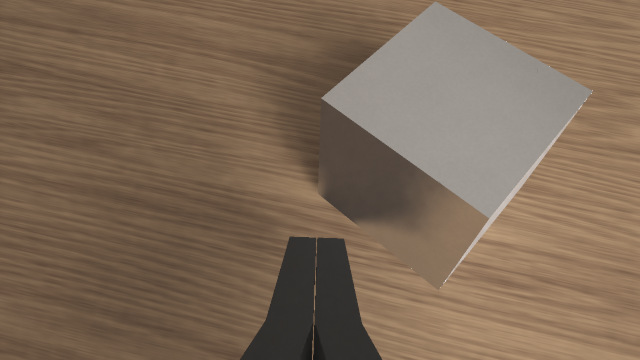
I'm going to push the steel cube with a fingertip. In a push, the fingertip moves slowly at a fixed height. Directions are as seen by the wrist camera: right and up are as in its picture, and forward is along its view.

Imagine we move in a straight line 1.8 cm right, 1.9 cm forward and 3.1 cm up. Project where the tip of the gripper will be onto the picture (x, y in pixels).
[384, 139]

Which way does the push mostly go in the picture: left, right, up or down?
up

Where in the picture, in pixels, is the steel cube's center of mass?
[436, 149]

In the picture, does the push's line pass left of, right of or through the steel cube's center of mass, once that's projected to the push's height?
Left of it

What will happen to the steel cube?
It slides, and turns clockwise by about 15° (seen from above).

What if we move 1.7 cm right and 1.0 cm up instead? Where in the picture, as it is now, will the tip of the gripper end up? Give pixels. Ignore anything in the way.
[388, 224]
